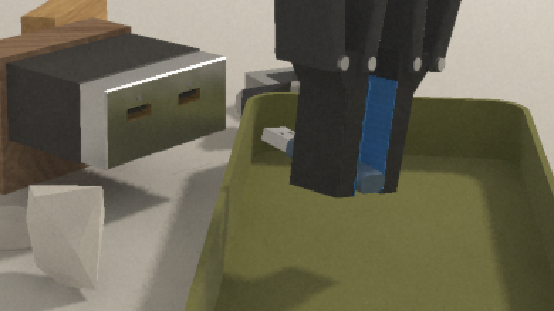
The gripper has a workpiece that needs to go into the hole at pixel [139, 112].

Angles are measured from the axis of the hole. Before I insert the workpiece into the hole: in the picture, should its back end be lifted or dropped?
Lifted

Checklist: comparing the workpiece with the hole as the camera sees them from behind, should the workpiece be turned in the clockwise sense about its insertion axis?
No

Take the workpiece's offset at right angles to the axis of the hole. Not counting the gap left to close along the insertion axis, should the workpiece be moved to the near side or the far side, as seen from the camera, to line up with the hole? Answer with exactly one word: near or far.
near

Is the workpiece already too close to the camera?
No

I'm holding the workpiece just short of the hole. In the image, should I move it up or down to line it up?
down
